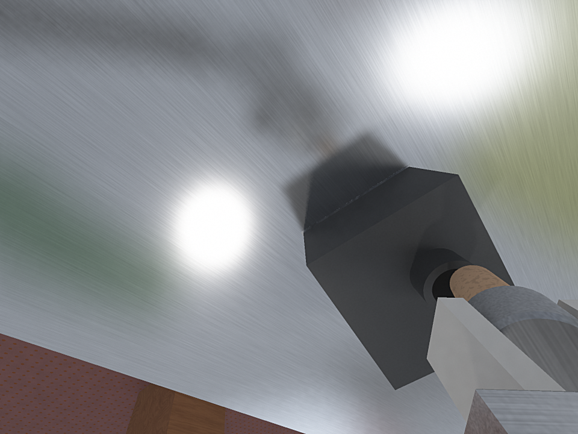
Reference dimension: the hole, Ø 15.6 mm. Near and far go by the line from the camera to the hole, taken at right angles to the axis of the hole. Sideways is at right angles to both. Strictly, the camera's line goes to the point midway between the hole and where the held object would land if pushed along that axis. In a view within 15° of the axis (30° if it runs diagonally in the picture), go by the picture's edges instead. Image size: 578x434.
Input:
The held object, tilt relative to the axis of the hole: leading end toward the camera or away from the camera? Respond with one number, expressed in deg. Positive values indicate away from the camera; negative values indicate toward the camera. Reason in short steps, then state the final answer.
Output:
Leading end at (472, 284)
30 mm back along its center line: (518, 336)
If it were straight, that would be at (559, 350)
The difference has a component of 30.2 px toward the camera
At about 3.6 px/mm, that's 30.2 / 3.6 = 8.4 mm
Its tail end leans asin(8.4 / 30) = 16° that way, so its leading end points away from the camera
Final answer: 16
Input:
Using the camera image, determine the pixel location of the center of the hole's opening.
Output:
(453, 287)
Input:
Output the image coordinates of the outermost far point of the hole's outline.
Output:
(467, 299)
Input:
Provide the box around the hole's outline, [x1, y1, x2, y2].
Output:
[432, 268, 475, 306]
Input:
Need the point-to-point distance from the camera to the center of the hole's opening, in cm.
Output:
11.6 cm
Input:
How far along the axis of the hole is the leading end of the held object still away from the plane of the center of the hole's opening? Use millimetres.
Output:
5.8 mm
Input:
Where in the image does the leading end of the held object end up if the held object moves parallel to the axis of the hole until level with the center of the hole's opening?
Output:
(462, 276)
